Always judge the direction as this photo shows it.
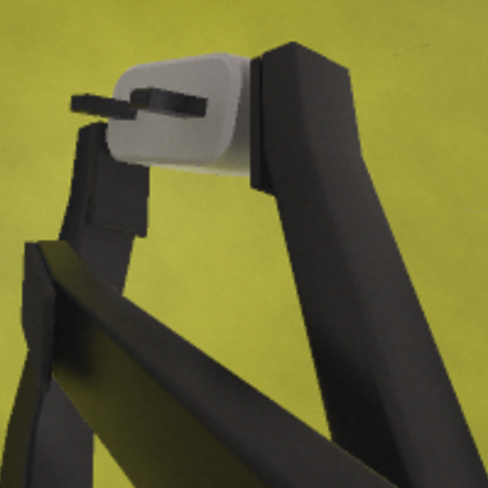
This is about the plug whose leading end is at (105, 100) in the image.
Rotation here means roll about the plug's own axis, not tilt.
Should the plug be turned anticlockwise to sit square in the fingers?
Yes
